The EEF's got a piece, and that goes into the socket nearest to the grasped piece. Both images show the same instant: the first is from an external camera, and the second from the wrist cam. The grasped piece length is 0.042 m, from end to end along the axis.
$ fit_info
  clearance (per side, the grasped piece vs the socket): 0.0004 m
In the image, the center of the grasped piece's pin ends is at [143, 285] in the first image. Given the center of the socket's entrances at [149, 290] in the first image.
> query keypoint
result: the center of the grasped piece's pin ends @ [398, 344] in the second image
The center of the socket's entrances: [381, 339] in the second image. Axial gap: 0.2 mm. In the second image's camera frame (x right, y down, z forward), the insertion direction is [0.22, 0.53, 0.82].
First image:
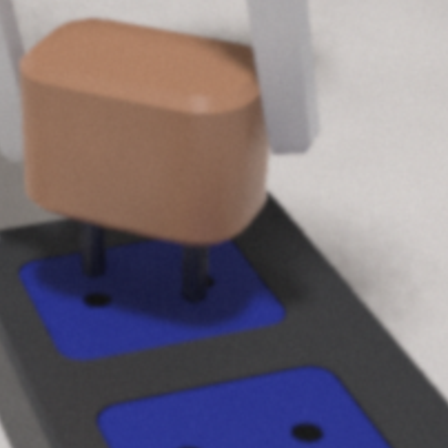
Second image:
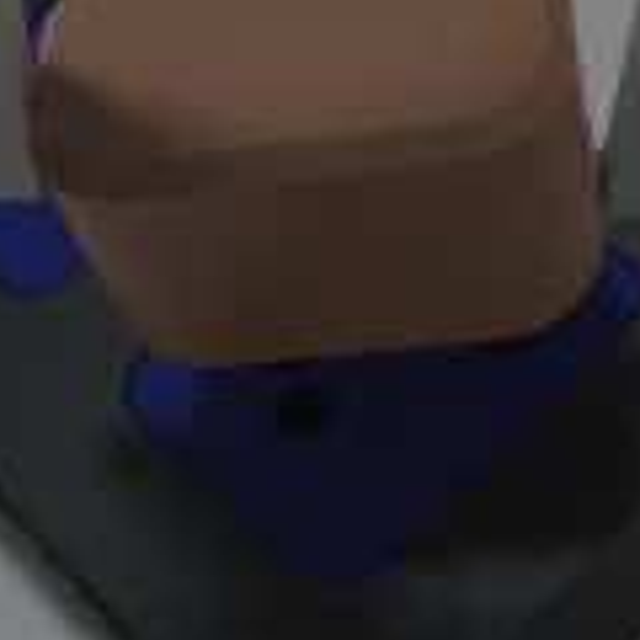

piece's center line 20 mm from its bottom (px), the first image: [144, 182]
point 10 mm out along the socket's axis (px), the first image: [150, 240]
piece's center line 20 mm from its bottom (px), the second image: [352, 211]
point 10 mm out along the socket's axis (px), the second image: [358, 277]
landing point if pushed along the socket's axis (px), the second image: [398, 345]
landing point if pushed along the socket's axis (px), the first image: [143, 286]
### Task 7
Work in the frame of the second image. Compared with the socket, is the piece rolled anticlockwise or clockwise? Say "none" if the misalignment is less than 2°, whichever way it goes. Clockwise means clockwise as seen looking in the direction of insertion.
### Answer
clockwise
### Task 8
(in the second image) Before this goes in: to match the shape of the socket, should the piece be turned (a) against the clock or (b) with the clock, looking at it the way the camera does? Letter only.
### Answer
a
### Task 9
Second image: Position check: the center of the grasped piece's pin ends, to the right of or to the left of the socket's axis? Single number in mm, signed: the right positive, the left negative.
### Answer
1
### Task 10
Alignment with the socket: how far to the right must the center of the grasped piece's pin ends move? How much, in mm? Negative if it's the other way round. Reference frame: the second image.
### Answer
-1
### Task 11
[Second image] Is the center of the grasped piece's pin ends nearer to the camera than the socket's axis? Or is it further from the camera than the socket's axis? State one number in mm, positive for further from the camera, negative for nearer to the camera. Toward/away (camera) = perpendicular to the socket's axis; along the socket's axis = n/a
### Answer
-1
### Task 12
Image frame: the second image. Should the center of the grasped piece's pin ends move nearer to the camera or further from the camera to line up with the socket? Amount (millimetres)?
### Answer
1 mm further
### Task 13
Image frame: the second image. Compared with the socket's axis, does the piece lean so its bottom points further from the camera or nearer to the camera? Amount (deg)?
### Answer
0°
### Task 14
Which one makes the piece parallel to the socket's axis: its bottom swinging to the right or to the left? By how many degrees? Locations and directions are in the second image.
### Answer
0°
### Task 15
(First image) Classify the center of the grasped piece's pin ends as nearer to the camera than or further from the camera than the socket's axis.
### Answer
further
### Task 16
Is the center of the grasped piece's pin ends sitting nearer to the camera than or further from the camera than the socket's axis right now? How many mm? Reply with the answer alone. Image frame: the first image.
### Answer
1 mm further
